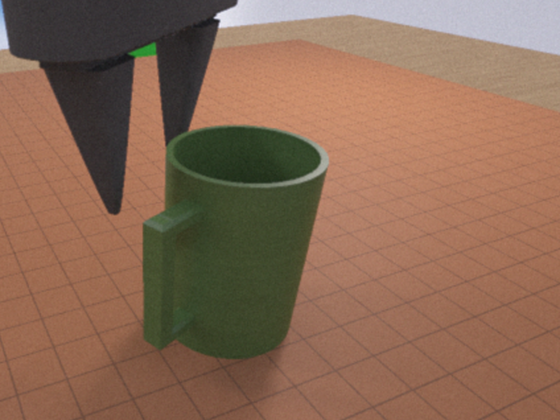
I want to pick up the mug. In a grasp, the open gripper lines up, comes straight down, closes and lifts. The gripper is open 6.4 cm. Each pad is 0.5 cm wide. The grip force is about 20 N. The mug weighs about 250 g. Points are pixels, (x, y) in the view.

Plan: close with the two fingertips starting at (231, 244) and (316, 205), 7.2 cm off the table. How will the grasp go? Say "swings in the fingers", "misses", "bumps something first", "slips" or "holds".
bumps something first
